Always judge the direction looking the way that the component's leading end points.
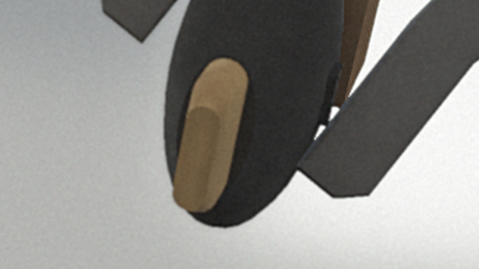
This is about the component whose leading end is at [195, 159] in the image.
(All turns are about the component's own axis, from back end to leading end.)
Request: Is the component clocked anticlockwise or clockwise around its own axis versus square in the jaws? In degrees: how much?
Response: clockwise, 26°
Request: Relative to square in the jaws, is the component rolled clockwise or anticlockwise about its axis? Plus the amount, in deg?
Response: clockwise, 26°
